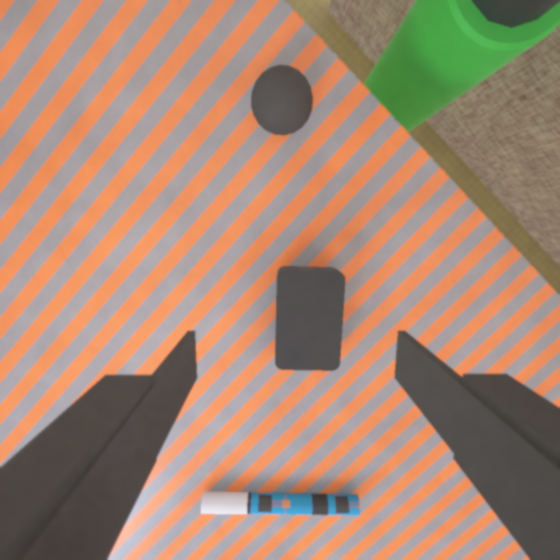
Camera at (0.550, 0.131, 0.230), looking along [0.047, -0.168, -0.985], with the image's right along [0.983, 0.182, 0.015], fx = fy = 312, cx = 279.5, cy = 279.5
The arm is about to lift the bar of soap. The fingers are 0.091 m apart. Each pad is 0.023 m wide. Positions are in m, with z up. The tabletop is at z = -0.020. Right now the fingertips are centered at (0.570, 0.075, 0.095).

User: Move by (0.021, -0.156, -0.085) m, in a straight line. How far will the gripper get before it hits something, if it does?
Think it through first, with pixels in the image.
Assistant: Path of the gripper's tip: (296, 353) to (278, 493)
Height above the table: 0.115 m to 0.030 m
Nothing is in the way.
Answer: All the way

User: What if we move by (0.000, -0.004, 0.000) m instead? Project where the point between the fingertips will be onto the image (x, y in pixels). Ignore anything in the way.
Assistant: (294, 361)

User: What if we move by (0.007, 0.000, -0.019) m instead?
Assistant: (307, 341)

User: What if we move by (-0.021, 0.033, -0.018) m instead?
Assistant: (265, 269)

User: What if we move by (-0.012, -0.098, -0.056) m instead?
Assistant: (246, 450)
